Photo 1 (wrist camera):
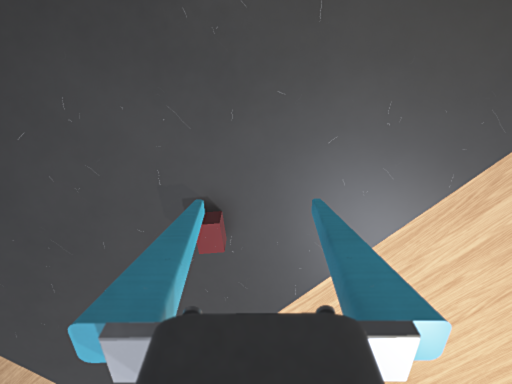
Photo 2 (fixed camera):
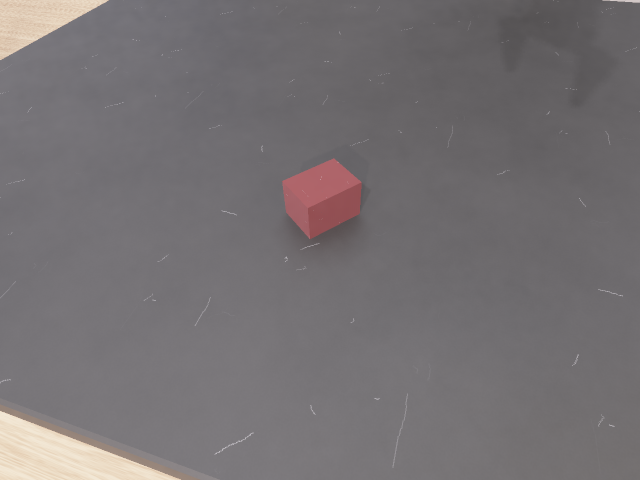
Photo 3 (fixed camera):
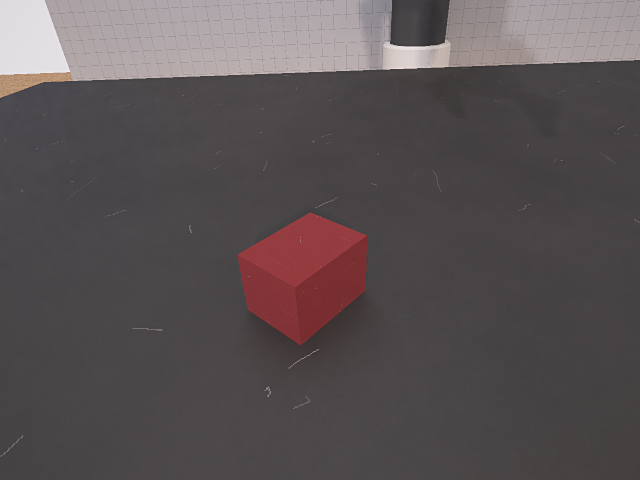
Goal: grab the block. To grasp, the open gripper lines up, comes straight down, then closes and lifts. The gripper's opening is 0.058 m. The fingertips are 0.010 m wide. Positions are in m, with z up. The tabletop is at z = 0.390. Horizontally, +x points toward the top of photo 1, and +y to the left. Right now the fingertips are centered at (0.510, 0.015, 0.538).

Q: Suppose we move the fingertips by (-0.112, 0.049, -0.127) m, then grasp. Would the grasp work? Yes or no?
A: Yes

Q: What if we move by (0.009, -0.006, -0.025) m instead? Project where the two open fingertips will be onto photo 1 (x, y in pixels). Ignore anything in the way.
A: (219, 172) and (316, 171)

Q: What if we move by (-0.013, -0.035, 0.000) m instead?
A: (267, 226) and (372, 225)

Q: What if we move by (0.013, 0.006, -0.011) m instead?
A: (194, 176) and (299, 175)

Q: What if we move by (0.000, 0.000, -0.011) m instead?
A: (206, 197) and (308, 196)

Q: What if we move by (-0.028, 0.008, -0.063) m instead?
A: (209, 197) and (285, 197)

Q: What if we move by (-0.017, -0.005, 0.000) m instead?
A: (214, 233) and (317, 232)

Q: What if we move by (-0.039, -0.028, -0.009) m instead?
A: (255, 254) and (349, 253)

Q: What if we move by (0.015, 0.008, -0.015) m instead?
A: (191, 170) and (294, 169)
